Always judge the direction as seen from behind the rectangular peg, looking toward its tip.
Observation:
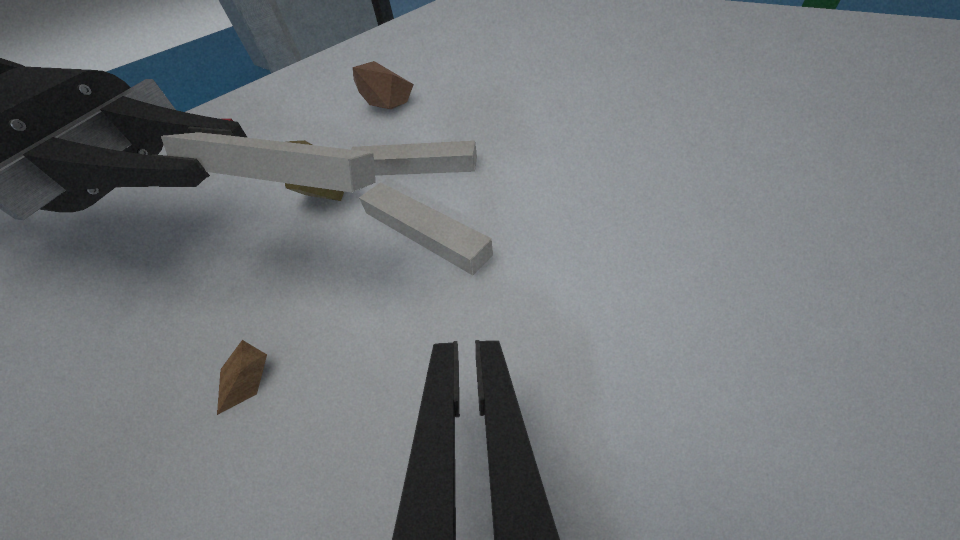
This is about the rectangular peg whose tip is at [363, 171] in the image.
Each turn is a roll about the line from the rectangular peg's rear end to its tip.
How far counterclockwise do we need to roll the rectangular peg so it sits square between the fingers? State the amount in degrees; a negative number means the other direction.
-25
